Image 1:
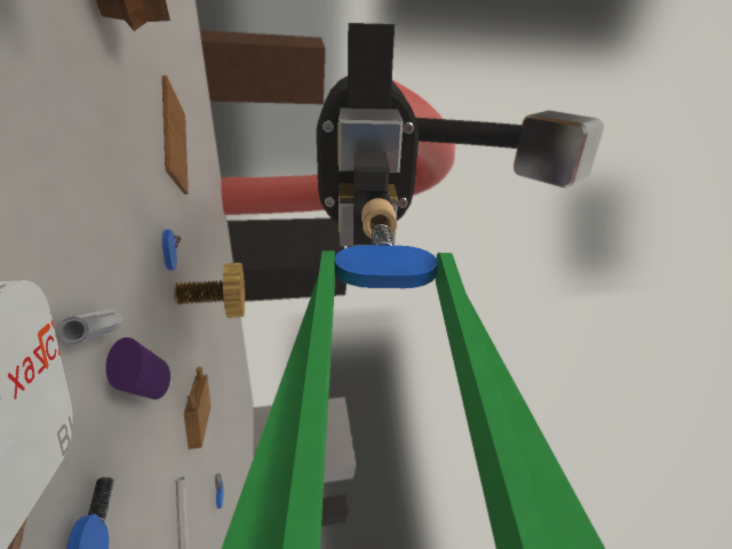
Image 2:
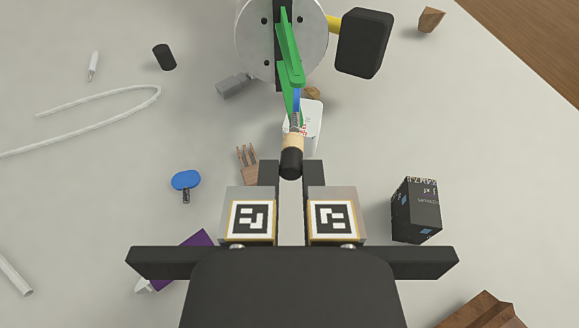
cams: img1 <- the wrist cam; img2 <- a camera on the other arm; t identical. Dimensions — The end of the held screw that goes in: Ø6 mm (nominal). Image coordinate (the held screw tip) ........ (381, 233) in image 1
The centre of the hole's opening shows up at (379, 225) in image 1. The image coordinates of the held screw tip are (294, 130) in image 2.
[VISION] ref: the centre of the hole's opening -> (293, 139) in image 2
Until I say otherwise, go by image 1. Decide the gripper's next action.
It's lined up and straight, so slide it straight in.
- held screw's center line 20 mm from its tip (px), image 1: (385, 260)
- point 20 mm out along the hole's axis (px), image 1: (383, 250)
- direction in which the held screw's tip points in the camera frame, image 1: [-0.02, -0.45, 0.89]
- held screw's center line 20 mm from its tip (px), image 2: (296, 108)
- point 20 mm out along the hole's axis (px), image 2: (295, 115)
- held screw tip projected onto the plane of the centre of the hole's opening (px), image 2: (293, 139)
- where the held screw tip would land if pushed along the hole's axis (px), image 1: (379, 225)
